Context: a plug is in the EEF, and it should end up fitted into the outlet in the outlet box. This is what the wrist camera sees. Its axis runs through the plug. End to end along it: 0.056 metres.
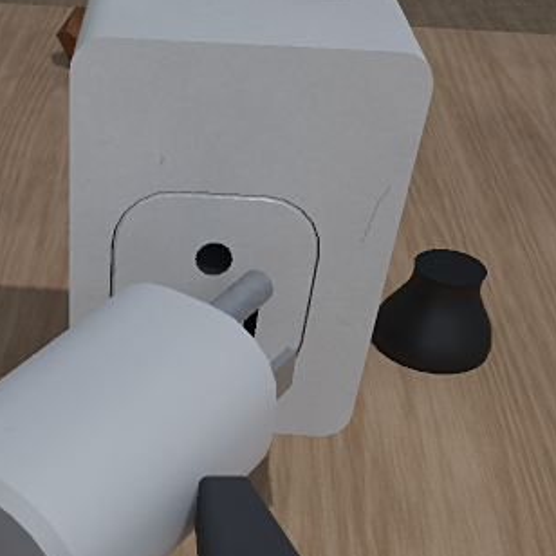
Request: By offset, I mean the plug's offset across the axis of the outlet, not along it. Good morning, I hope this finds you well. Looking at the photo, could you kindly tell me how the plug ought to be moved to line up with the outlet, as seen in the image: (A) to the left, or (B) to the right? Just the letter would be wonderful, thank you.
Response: A
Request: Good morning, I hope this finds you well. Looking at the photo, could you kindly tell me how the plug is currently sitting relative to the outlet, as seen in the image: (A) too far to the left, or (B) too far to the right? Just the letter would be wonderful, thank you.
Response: B
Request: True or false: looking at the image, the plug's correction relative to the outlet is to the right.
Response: False
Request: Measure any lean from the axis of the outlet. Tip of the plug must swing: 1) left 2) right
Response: 1
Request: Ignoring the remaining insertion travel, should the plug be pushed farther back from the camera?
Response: No.
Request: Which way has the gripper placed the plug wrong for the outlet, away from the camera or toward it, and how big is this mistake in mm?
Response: Away from the camera, 1.0 mm.
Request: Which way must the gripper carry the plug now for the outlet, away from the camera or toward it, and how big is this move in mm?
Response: Toward the camera, 1.0 mm.
